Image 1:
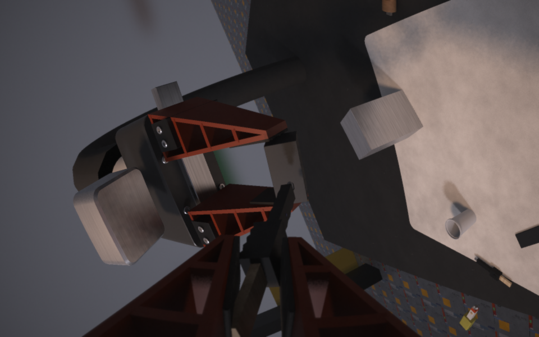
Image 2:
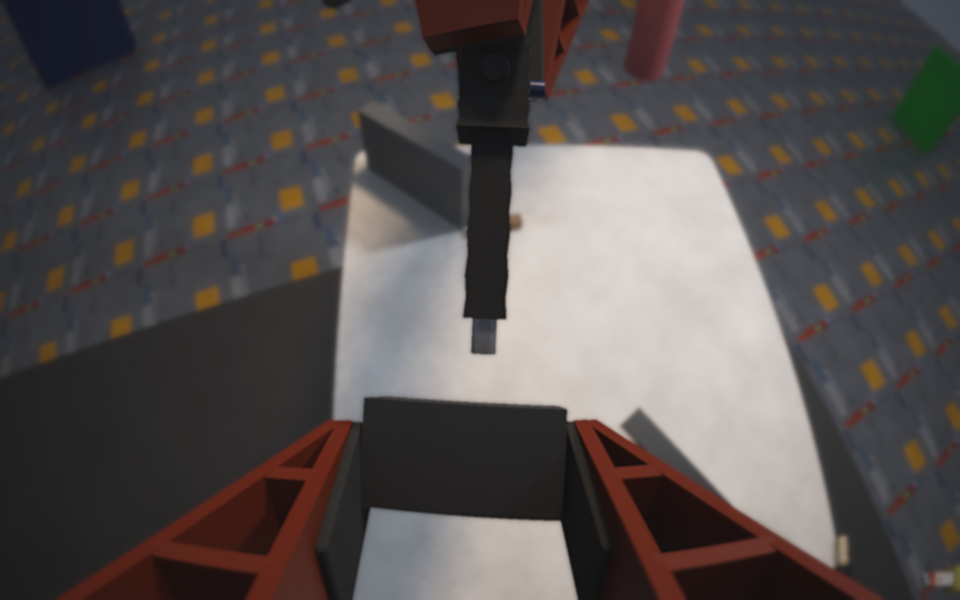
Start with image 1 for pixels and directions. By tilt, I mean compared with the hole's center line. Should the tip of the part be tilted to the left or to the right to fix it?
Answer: The tip should be tilted to the left.

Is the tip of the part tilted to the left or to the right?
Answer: The tip is tilted to the right.

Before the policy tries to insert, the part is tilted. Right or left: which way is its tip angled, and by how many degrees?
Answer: Right, 6.9 degrees

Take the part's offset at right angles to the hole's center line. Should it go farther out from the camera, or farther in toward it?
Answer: Farther out from the camera, 4 mm.

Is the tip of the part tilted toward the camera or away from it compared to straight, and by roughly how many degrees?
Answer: Toward the camera, 1.9°

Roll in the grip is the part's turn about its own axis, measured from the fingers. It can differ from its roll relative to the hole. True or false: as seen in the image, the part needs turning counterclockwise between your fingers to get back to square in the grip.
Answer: False

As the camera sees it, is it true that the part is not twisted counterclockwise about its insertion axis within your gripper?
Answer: No

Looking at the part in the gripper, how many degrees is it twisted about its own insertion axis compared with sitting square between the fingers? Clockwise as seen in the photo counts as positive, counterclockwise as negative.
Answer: -18.1°
